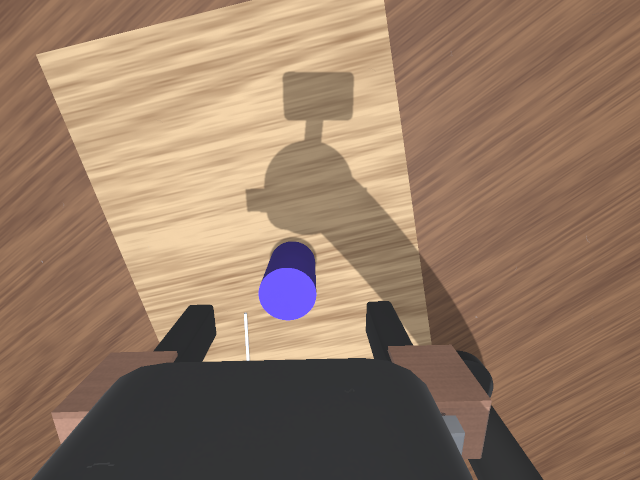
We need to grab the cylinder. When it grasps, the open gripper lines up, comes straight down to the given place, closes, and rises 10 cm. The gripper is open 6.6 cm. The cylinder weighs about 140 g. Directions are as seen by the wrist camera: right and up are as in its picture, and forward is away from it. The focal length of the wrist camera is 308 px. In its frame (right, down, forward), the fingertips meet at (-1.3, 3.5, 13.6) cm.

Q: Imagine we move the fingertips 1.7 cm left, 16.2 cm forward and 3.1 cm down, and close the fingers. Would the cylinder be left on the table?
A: Yes

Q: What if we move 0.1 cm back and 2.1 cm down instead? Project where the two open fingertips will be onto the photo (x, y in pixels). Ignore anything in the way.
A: (215, 367) and (366, 363)

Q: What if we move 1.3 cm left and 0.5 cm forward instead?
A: (191, 316) and (336, 313)

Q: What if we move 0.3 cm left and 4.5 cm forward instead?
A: (237, 300) and (349, 297)

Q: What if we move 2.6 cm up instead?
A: (215, 260) and (365, 258)
